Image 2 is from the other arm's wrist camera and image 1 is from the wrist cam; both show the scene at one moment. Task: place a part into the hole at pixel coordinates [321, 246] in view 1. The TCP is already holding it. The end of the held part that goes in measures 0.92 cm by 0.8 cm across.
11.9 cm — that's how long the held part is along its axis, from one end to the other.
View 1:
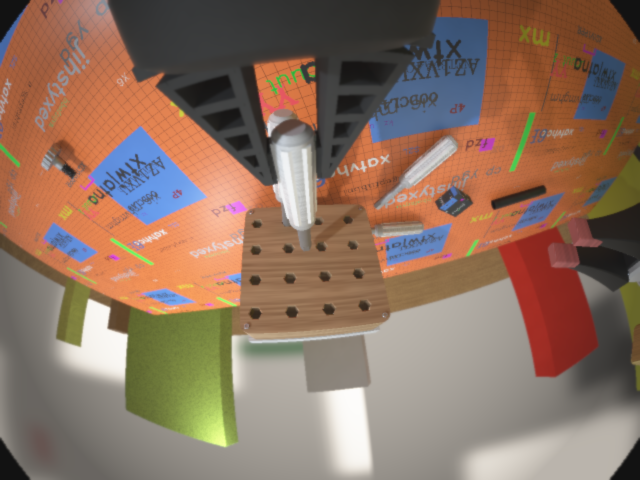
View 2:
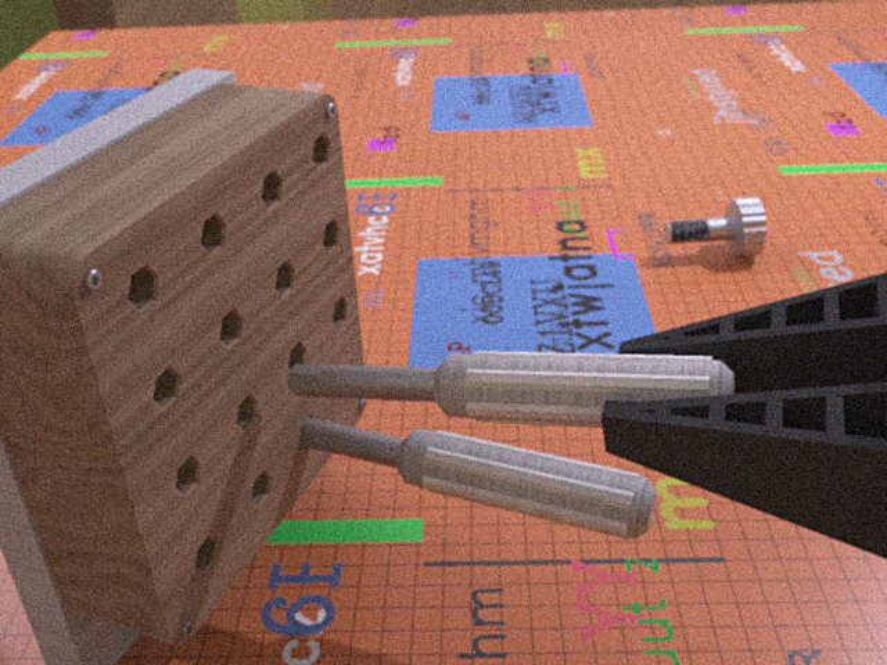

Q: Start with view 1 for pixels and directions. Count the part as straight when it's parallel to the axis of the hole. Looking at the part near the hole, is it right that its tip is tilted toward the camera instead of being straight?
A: No
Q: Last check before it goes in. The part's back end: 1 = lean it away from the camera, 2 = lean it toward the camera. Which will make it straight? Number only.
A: 1
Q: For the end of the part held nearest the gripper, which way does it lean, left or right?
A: left
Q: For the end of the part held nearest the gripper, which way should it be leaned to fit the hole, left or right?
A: right
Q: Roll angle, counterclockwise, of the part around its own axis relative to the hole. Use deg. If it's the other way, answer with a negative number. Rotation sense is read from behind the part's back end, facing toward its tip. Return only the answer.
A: 3
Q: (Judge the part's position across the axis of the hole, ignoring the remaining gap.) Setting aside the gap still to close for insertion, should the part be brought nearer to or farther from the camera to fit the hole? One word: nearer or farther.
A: farther
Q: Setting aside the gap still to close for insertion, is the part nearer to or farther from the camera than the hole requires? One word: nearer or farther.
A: nearer
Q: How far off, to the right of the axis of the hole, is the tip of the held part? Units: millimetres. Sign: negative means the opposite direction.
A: -12.9
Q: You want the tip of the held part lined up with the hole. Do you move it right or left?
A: Right
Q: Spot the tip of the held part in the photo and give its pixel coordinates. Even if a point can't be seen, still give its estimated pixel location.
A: (306, 246)
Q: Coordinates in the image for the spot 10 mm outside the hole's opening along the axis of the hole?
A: (322, 240)
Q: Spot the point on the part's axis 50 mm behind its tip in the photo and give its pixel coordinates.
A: (302, 216)
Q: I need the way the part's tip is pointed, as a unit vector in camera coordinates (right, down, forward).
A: [0.00, 0.41, 0.91]
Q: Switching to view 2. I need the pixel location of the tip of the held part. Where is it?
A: (294, 379)
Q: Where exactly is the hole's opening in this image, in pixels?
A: (247, 413)
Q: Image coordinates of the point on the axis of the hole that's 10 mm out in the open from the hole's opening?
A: (278, 420)
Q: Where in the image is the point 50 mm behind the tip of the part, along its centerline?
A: (461, 386)
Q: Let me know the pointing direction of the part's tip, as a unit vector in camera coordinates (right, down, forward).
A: [-0.94, -0.02, 0.34]
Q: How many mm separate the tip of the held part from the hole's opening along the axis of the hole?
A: 7.5 mm
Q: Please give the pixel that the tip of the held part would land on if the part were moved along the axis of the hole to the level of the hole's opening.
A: (271, 375)
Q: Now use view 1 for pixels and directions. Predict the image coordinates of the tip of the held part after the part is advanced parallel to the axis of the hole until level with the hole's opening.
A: (305, 251)
